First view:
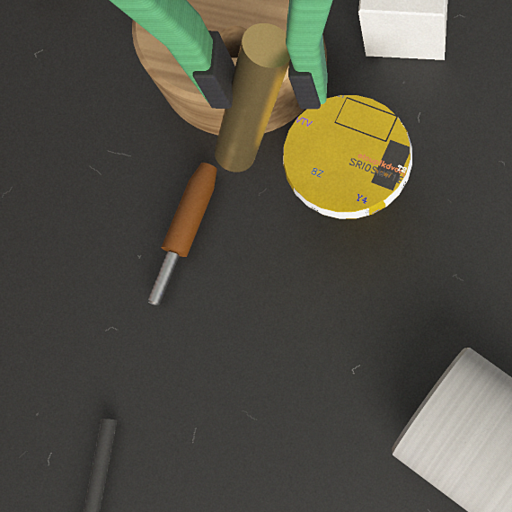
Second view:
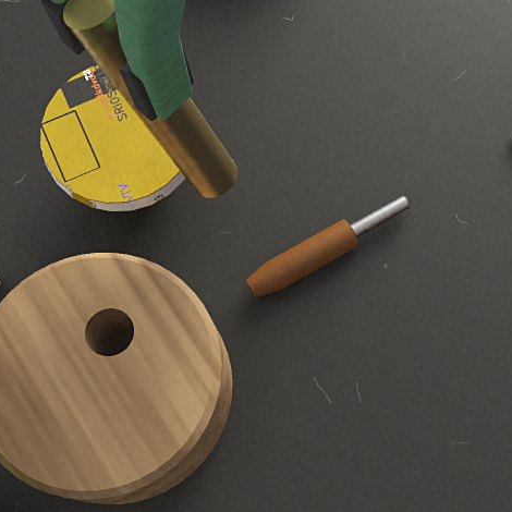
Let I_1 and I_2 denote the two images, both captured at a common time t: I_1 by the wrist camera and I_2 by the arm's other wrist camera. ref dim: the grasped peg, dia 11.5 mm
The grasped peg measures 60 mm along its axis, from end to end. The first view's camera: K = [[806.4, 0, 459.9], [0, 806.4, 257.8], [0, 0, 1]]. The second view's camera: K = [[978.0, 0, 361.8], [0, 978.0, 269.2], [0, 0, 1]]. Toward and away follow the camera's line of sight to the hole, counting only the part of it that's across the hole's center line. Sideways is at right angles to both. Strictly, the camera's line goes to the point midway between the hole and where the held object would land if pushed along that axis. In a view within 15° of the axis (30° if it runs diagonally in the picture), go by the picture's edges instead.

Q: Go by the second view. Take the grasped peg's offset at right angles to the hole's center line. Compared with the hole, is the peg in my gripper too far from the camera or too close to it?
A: It's too far from the camera.
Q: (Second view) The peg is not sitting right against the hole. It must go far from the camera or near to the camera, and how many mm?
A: Near to the camera, by 17 mm.
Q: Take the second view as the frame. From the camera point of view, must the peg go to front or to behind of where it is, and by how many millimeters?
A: To front, 17 mm
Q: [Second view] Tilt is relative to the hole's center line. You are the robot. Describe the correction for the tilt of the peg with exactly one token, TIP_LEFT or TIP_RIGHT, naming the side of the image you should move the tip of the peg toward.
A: TIP_LEFT
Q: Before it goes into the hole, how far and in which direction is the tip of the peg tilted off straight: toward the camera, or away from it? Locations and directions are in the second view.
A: 19° toward the camera
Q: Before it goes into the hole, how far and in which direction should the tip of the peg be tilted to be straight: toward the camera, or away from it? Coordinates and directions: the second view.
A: 19° away from the camera
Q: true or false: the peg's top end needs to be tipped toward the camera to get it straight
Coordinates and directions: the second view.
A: true
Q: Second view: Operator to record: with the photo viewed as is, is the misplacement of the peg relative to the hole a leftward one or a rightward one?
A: Rightward
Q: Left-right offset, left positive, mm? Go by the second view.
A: -40 mm
